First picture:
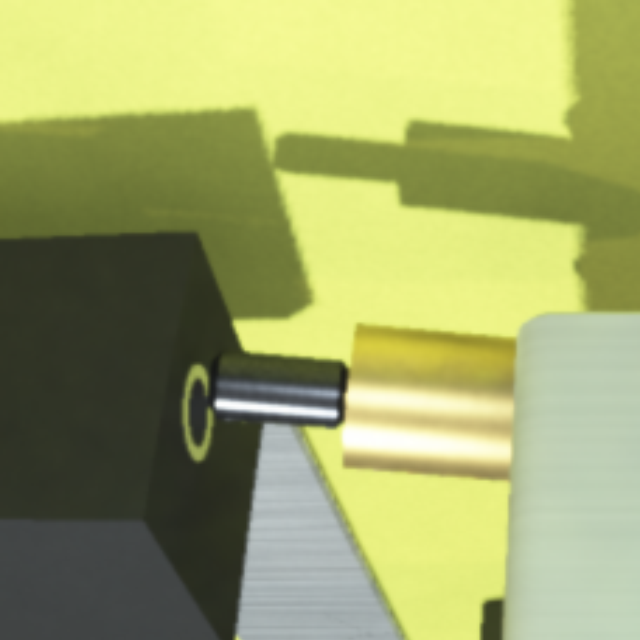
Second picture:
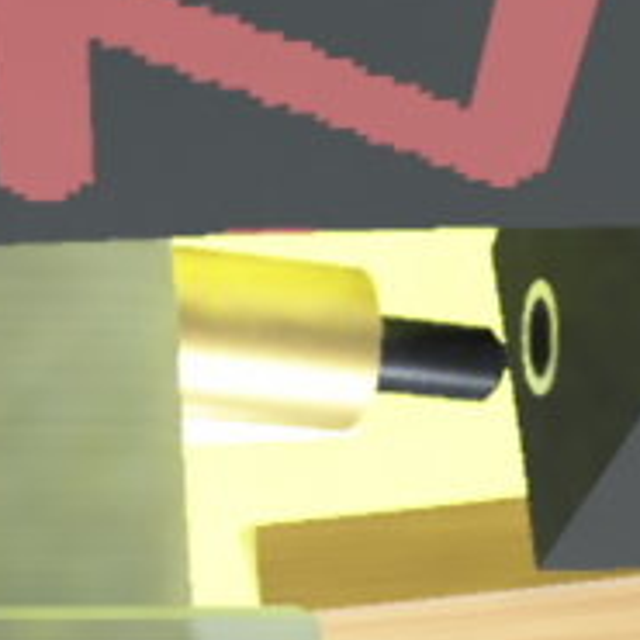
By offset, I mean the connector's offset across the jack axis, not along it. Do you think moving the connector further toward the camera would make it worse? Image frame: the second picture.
No

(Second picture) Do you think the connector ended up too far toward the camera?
No

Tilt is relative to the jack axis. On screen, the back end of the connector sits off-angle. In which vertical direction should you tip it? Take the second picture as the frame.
Down

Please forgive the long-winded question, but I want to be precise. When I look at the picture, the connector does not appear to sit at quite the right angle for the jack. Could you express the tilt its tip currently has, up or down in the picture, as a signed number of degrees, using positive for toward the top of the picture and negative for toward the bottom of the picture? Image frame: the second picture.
-5.6°

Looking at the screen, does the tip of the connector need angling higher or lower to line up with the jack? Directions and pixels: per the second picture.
Higher

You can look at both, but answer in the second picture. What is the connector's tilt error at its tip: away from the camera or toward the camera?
The tip is off by 9.2° away from the camera.

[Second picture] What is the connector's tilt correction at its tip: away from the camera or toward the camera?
The tip needs 9.2° toward the camera.

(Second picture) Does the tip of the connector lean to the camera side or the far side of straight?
It leans to the far side, by 9.2°.

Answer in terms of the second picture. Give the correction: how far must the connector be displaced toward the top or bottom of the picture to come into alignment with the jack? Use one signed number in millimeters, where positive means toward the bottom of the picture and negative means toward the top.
-2.0 mm

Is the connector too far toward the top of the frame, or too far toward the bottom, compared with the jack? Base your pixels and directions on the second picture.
Too far toward the bottom

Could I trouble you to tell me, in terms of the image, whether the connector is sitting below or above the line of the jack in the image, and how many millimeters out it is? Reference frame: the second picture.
Below, 2.0 mm
